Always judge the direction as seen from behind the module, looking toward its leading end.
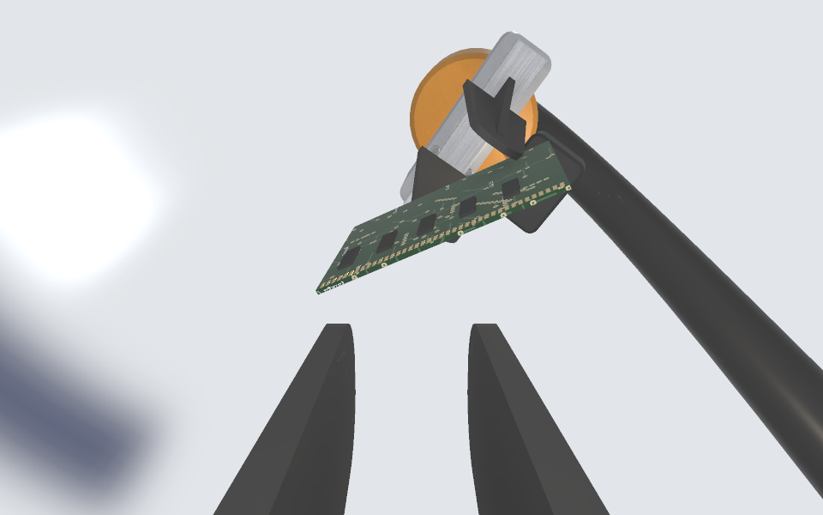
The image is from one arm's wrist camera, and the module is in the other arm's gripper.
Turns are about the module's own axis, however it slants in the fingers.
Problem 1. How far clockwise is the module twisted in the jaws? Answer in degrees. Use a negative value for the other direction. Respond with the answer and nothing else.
-30

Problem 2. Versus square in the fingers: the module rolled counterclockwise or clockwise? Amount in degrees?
30 degrees counterclockwise
